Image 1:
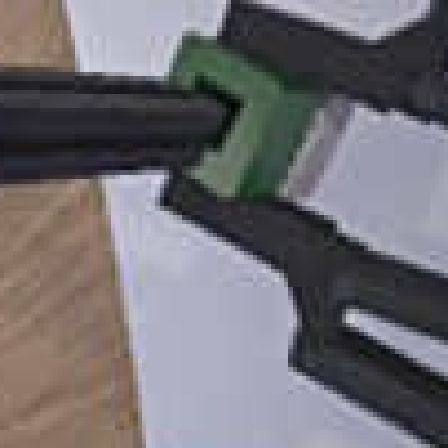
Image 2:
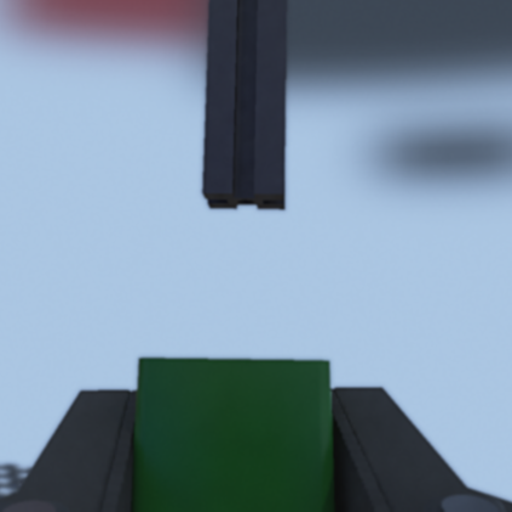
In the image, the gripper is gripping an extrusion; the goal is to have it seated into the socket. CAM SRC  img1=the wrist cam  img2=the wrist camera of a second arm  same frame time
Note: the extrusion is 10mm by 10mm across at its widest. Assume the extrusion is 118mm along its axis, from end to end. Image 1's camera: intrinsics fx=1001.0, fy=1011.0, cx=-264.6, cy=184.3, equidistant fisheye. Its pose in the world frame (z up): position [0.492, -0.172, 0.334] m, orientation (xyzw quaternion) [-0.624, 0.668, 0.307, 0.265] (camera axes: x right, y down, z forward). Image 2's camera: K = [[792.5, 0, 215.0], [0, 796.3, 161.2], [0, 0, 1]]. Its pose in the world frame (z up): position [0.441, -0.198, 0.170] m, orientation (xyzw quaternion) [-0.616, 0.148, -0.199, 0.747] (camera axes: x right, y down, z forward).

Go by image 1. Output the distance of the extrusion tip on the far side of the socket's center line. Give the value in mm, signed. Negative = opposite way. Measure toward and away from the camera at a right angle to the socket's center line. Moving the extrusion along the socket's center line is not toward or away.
-6.6
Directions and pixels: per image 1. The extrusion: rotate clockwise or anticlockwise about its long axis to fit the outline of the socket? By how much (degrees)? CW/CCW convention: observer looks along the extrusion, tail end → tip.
2° anticlockwise
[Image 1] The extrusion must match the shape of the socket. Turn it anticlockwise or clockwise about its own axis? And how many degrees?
2° anticlockwise
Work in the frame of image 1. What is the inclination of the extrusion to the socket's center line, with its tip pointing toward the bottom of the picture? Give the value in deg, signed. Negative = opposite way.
-1
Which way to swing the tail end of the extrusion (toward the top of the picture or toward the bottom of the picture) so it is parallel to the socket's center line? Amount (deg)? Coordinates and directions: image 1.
1° up
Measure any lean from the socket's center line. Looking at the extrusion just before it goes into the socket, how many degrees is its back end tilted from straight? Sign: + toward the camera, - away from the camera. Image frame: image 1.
+4°
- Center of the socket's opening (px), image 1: x=208, y=113
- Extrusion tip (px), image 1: x=188, y=123
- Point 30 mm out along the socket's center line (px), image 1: x=119, y=107
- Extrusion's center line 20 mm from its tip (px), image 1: x=131, y=123
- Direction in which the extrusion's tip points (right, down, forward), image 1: [0.77, -0.05, 0.64]
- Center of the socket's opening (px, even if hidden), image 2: x=236, y=366
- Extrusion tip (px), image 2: x=245, y=201
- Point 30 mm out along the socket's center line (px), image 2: x=238, y=141
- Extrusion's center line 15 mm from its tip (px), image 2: x=247, y=88
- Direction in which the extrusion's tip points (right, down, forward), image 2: [-0.03, 0.97, -0.25]
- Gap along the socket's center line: 19.5 mm
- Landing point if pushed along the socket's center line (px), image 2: x=244, y=361
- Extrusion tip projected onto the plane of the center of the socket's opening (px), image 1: x=241, y=126
